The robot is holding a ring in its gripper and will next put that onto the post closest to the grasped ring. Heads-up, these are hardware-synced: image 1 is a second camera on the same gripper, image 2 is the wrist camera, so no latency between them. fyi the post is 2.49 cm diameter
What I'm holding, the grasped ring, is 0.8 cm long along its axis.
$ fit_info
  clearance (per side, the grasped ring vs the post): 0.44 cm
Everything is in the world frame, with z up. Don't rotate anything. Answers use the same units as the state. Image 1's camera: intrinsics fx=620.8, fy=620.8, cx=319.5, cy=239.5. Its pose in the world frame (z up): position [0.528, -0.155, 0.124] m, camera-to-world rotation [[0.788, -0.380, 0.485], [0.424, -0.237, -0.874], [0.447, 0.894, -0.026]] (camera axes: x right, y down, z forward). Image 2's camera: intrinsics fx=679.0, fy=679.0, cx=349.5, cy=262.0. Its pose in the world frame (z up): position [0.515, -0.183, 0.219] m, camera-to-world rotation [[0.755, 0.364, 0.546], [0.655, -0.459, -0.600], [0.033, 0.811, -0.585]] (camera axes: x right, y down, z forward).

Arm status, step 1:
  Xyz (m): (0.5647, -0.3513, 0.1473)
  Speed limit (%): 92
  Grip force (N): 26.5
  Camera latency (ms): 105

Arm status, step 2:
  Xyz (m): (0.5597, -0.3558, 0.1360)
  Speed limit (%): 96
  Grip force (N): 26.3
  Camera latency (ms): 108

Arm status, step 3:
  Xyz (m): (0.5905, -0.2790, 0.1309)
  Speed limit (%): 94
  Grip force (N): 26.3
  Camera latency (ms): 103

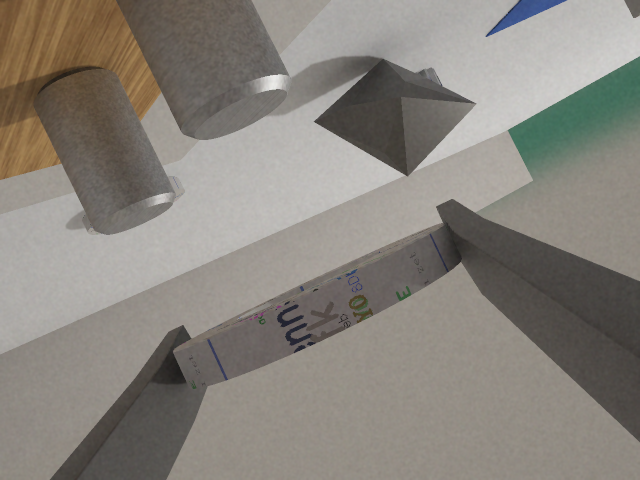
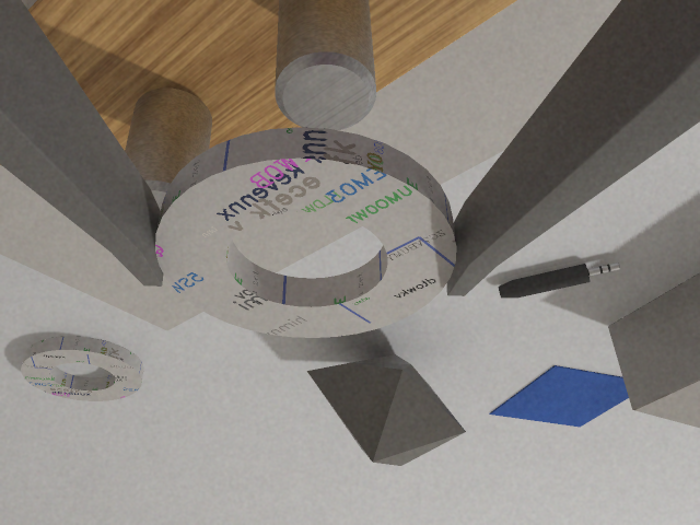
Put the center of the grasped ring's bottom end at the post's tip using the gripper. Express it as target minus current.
(0.0000, 0.0067, -0.0375)

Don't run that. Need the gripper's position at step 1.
(0.5647, -0.3513, 0.1473)

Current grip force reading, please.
26.3 N

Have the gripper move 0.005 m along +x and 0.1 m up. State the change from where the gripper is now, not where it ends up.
(0.0050, 0.0000, 0.1000)
